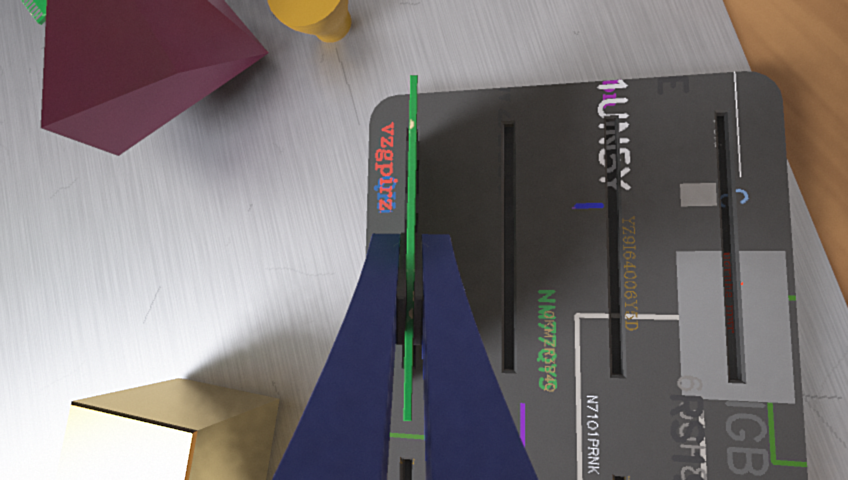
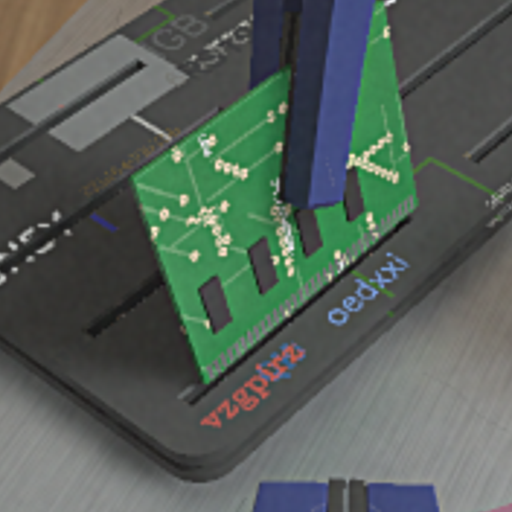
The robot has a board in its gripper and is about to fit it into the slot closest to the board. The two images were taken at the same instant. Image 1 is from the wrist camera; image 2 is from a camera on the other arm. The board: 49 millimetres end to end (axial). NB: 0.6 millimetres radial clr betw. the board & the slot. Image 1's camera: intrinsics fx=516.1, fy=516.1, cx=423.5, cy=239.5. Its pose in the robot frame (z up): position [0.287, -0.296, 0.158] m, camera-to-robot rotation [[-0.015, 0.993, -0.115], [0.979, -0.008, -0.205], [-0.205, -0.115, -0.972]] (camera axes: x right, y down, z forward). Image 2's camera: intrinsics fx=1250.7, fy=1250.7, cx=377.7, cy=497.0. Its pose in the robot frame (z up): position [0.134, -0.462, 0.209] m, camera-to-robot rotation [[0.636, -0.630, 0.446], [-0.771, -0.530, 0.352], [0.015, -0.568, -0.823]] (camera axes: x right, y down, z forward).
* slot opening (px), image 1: (410, 244)
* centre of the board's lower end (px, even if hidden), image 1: (410, 260)
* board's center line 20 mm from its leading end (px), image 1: (410, 254)
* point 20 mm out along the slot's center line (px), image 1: (393, 235)
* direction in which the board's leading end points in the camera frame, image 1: [-0.03, 0.12, 0.99]
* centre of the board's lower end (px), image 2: (315, 289)
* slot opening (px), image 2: (301, 303)
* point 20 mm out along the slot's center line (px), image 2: (298, 234)
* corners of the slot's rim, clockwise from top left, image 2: (181, 396), (398, 214), (408, 219), (191, 403)
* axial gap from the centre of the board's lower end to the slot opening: 0.3 mm
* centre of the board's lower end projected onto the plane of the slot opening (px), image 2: (315, 290)
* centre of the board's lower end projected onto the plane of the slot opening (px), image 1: (410, 260)
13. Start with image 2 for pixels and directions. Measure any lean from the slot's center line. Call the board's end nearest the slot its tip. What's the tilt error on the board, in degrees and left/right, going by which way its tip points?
10° right
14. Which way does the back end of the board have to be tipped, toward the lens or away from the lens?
Toward the lens
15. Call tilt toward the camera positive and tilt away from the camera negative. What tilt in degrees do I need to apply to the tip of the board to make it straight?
-9°
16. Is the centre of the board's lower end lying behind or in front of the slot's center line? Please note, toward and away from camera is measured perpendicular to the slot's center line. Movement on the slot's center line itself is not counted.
behind
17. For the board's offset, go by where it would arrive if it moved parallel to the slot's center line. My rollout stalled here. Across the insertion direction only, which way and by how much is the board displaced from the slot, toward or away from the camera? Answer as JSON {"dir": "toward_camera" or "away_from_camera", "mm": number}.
{"dir": "away_from_camera", "mm": 3.5}
